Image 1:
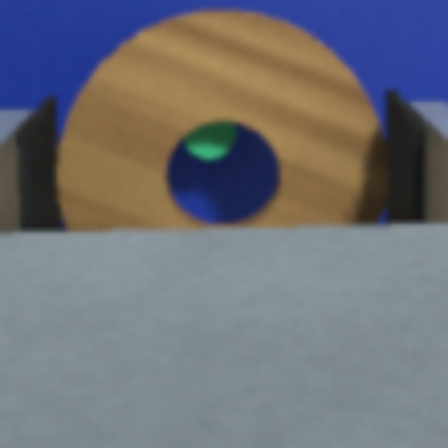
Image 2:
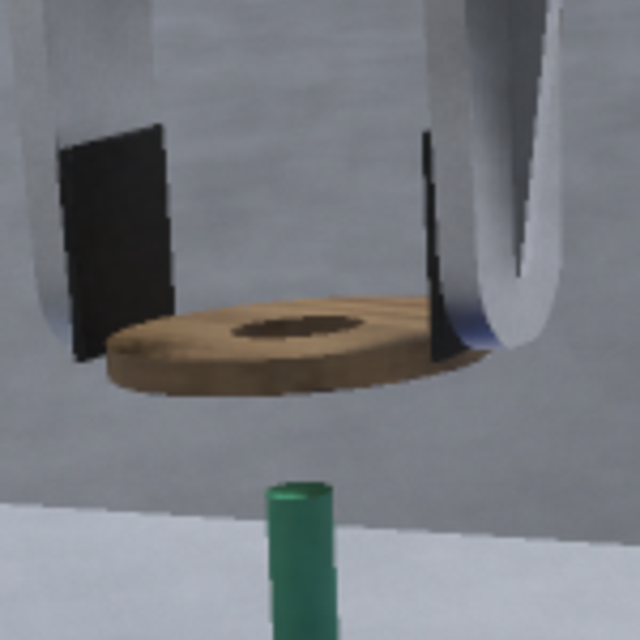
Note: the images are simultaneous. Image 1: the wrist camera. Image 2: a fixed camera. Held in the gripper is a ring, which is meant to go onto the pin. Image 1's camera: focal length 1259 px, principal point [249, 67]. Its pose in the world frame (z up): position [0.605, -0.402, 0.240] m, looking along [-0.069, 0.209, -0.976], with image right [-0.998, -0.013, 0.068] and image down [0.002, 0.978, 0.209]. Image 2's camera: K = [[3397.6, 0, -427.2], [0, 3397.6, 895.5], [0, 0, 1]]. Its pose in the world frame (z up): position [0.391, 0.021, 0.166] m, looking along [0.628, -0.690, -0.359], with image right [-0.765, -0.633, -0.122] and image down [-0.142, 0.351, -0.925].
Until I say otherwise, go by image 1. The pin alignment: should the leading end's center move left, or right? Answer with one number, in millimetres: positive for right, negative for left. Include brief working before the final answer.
Leading end at [223, 170], pin at [209, 132]
Gap along the axis ≈ 16.7 mm
Pushed straight on, it lands at [218, 139]
Its miss has a component of 7.4 px right
Scale that way ≈ 6.35 px/mm
Offset = 7.4 / 6.35 = 1.2 mm
Answer: -1.2

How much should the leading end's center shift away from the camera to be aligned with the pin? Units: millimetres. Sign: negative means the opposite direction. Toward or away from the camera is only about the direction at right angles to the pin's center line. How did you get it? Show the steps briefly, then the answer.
Image 1: leading end at [223, 170], pin at [209, 132]
Image 2: leading end at [298, 362], pin at [298, 490]
Let g be the gap along the axis, d the offset away from image 1's camera, and s the offset to the right in image 1
s ≈ 1.2 mm
In image 1 it looks 5.6 mm out along the axis: 0.26 g + 0.96 d - 0.01 s = 5.6
In image 2 it looks 15.7 mm out along the axis: 0.96 g - 0.25 d - 0.09 s = 15.7
Solving: g = 16.8 mm, d = 1.3 mm
Answer: -1.3

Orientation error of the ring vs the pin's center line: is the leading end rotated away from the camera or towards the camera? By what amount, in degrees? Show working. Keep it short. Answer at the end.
Leading end at [223, 170]
10 mm back along its center line: [224, 186]
If it were straight, that would be at [226, 191]
The difference has a component of 4.8 px towards the camera
At about 6.98 px/mm, that's 4.8 / 6.98 = 0.7 mm
Its tail end leans asin(0.7 / 10) = 4° that way, so its leading end points away from the camera
Answer: Away, 4 degrees
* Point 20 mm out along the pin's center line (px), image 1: [214, 169]
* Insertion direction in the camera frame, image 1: [-0.07, -0.21, 0.98]
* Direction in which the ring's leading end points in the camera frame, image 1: [-0.03, -0.15, 0.99]
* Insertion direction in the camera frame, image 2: [0.12, 0.93, 0.36]
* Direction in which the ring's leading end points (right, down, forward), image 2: [0.11, 0.95, 0.29]
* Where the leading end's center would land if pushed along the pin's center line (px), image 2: [304, 493]

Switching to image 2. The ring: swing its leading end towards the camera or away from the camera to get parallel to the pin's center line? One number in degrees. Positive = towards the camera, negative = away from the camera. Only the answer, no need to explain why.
-4

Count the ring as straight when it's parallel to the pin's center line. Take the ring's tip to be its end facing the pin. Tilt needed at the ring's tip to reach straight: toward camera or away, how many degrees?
Away, 4°
